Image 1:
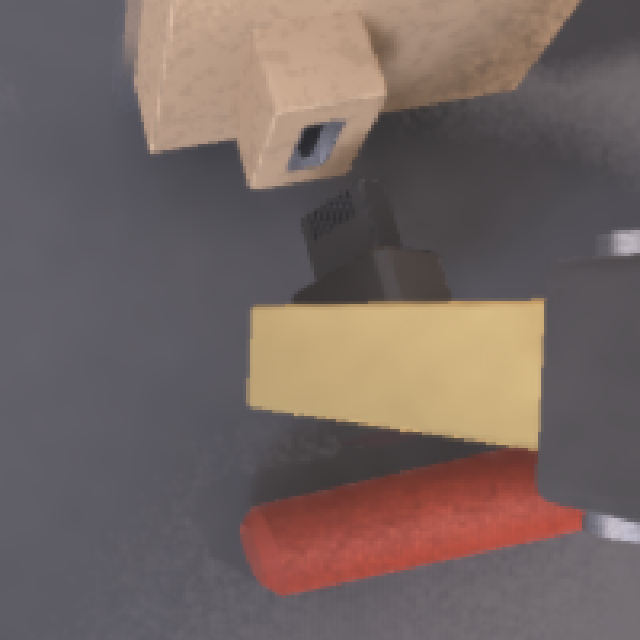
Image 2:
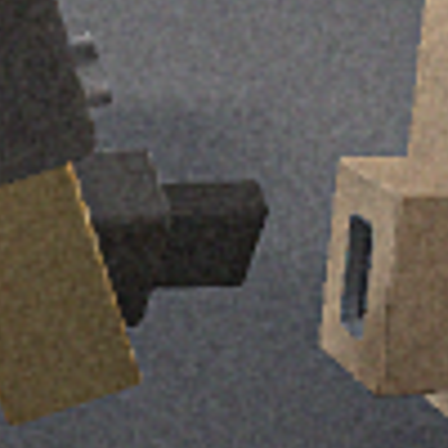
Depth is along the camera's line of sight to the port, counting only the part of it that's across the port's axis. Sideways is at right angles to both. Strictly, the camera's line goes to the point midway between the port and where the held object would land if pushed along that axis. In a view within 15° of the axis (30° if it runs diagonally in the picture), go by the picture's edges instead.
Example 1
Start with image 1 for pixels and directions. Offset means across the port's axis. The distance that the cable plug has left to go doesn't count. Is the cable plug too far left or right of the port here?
right
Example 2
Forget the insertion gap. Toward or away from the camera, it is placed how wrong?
Too much toward the camera
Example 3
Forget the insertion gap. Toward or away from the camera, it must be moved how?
Away from the camera
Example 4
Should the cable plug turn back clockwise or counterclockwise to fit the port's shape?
counterclockwise
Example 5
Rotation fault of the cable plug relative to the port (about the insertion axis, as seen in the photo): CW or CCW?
CW
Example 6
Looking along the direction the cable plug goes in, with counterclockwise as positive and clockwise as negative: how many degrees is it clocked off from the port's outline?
-28°
